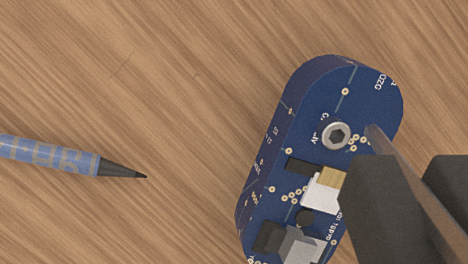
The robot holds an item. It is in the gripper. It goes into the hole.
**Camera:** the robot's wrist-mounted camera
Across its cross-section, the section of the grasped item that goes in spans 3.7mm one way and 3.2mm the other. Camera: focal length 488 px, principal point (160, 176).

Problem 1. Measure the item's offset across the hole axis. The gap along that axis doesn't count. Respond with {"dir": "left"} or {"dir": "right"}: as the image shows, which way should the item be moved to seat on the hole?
{"dir": "left"}

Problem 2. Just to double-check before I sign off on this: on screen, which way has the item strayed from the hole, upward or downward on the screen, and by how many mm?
Upward, 4.7 mm

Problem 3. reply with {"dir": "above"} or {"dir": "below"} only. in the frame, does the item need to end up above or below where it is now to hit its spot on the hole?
{"dir": "below"}

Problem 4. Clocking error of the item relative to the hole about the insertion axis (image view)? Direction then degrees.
CCW 10 deg

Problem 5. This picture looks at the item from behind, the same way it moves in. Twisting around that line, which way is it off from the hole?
Counterclockwise.

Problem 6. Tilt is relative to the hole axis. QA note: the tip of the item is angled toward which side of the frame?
Right

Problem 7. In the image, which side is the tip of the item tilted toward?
Right

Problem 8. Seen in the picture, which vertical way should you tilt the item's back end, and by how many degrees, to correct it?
Down, 4°

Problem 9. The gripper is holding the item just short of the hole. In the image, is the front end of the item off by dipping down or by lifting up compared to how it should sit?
down

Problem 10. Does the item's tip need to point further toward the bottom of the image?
No
